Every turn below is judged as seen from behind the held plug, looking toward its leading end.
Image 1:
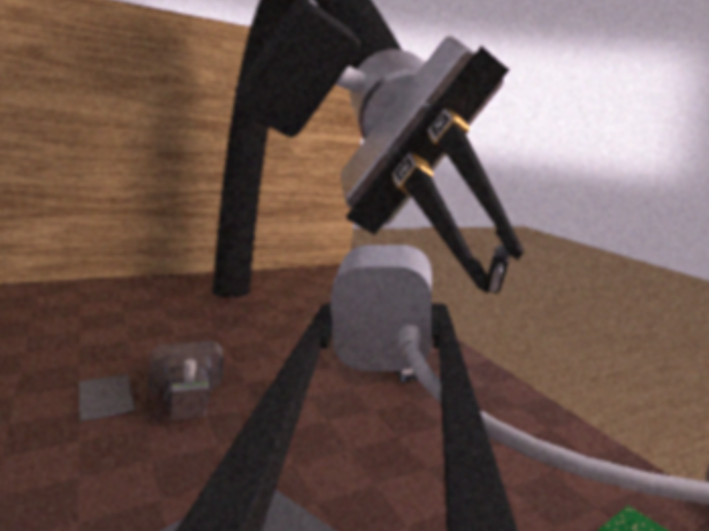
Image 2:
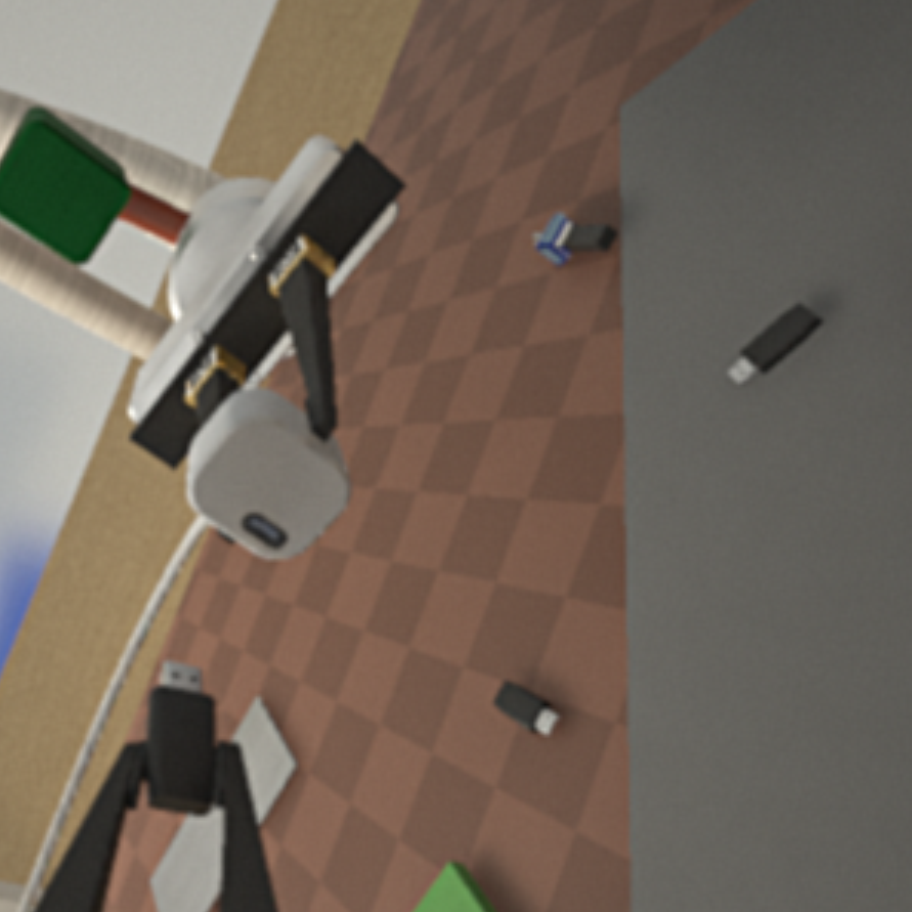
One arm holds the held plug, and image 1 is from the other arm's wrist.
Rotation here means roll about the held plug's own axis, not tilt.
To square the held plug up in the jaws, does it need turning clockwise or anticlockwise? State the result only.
Anticlockwise

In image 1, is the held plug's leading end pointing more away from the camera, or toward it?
Toward
